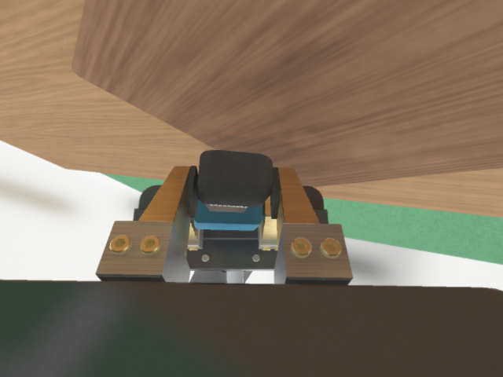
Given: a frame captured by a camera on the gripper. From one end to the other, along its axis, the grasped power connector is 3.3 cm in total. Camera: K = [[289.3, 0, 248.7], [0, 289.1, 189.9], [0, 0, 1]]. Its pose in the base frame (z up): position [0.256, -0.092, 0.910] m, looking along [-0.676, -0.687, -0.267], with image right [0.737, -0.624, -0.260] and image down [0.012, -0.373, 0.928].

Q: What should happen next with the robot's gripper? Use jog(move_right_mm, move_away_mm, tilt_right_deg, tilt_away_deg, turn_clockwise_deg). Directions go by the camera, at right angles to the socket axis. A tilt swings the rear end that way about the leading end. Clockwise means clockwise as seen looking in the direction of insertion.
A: jog(-0.1, 0.2, 0, 0, -1)

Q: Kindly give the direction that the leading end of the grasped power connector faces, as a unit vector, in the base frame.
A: [-0.75, -0.65, 0.07]

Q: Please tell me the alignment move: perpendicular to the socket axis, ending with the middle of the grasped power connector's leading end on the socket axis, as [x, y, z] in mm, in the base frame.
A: [0.0, 0.0, -0.2]
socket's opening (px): (227, 199)
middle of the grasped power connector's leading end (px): (229, 194)
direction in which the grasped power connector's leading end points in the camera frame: [-0.17, 0.30, 0.94]
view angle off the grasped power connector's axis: 18°
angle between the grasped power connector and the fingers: 69°
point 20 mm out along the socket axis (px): (231, 186)
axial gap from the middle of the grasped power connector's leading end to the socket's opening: 9.3 mm
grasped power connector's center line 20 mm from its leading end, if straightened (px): (234, 179)
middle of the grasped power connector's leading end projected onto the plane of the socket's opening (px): (227, 199)
